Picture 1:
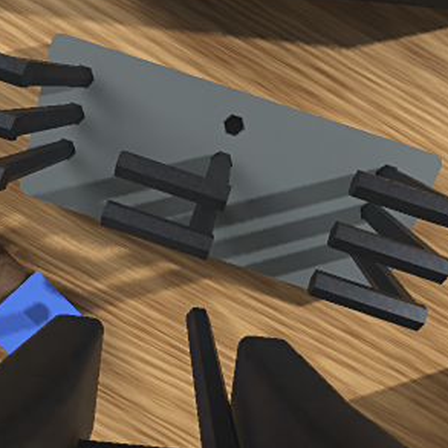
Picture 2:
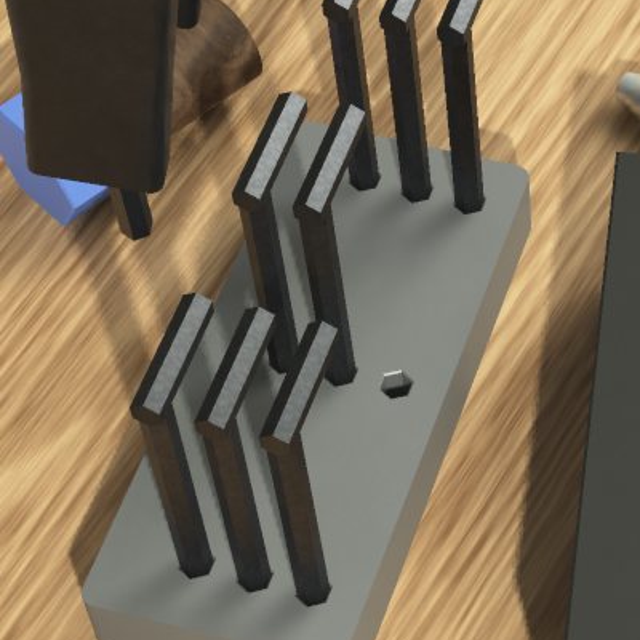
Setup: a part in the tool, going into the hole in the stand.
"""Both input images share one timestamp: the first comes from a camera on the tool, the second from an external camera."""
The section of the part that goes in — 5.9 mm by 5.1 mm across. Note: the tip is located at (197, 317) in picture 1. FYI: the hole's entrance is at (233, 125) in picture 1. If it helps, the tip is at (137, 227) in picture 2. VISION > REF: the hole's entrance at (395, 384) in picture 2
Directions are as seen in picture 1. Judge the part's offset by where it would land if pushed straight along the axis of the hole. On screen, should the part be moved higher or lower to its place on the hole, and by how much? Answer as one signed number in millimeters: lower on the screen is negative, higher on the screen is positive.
+42.1 mm
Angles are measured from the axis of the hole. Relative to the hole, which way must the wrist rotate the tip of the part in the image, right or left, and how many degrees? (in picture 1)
Right, 7.8 degrees
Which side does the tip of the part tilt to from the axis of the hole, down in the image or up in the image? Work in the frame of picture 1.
Down
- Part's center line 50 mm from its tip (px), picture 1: (219, 439)
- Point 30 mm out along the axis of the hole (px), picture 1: (232, 134)
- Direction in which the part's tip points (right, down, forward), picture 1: [-0.01, -0.26, 0.97]
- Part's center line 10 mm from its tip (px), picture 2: (129, 198)
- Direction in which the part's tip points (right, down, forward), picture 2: [-0.08, 0.48, 0.87]
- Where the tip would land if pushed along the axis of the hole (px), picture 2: (171, 361)
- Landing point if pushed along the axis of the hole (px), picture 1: (206, 264)
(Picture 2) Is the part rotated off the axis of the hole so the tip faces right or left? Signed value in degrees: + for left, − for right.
+0.1
